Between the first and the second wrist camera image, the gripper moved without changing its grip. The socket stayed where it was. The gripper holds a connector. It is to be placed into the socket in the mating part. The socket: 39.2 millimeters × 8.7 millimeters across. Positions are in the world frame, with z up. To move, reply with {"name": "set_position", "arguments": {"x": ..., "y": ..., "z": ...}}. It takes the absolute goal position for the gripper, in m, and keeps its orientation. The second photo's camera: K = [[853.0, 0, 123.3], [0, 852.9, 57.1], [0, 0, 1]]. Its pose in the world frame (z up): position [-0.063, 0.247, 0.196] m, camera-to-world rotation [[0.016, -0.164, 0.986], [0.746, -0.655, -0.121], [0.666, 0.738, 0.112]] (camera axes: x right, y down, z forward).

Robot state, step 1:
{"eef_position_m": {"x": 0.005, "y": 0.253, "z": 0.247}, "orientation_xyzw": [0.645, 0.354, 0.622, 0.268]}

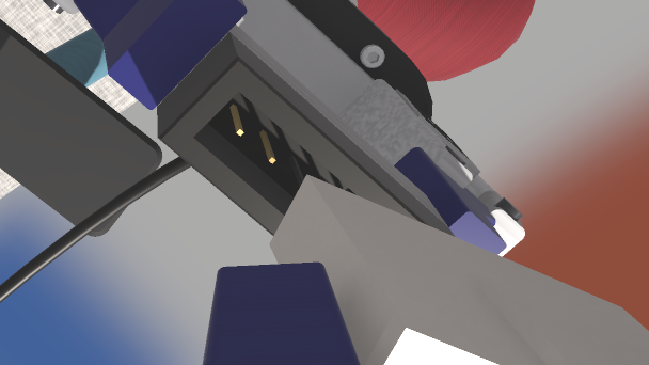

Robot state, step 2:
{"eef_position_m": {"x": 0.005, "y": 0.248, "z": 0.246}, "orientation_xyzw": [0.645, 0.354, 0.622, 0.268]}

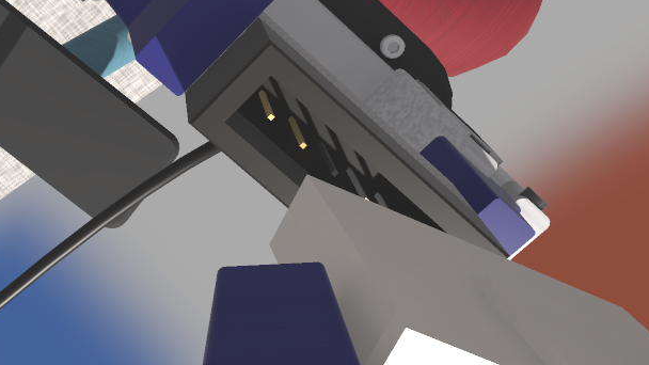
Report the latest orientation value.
[0.645, 0.354, 0.622, 0.268]

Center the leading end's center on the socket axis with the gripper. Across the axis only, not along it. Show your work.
Now at {"x": 0.005, "y": 0.248, "z": 0.246}
Move by {"x": 0.000, "y": -0.005, "z": -0.002}
x: 0.005 + 0.000 = 0.005
y: 0.248 - 0.005 = 0.243
z: 0.246 - 0.002 = 0.244
=> {"name": "set_position", "arguments": {"x": 0.005, "y": 0.243, "z": 0.244}}

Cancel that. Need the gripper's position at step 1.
{"x": 0.005, "y": 0.253, "z": 0.247}

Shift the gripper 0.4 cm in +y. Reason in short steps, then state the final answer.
Now at {"x": 0.005, "y": 0.248, "z": 0.246}
Move by {"x": 0.000, "y": 0.004, "z": 0.000}
x: 0.005 + 0.000 = 0.005
y: 0.248 + 0.004 = 0.252
z: 0.246 + 0.000 = 0.246
=> {"name": "set_position", "arguments": {"x": 0.005, "y": 0.252, "z": 0.246}}
